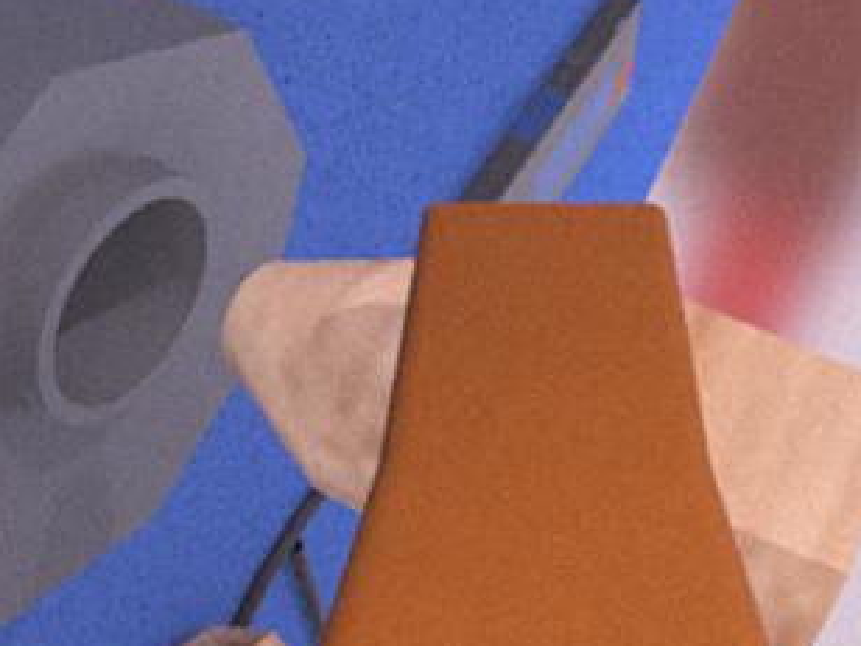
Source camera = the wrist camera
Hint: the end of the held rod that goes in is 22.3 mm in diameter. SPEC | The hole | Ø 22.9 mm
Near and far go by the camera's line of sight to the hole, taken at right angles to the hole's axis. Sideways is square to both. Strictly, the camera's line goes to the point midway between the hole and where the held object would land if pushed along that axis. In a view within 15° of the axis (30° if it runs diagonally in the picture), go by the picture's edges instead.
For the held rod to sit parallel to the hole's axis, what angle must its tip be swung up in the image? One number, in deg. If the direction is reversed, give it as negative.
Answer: +1.2
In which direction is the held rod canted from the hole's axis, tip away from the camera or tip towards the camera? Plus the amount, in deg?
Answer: 1.7° away
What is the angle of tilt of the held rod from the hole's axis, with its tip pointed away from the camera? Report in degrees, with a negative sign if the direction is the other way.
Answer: +1.7
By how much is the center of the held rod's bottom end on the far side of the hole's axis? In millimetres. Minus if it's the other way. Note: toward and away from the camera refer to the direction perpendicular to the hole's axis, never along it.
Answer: -4
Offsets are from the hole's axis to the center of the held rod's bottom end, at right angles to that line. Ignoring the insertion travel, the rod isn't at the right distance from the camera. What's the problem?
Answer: It's too close to the camera.
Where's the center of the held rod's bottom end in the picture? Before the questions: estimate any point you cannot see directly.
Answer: [255, 312]
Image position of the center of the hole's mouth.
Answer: [134, 304]
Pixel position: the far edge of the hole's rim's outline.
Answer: [181, 330]
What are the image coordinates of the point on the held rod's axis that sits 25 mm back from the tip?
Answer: [500, 435]
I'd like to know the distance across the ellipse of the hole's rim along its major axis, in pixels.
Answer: 233
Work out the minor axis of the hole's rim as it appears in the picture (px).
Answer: 116
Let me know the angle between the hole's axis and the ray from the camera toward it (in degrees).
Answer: 60.4
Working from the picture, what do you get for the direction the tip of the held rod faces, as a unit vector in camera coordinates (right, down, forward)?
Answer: [-0.89, -0.34, 0.31]
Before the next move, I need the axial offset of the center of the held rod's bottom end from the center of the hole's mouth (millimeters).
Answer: 13
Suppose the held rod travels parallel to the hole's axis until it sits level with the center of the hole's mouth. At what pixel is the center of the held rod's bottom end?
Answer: [144, 248]
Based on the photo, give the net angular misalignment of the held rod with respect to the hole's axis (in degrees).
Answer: 2.1
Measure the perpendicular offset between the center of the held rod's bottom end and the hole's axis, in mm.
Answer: 6
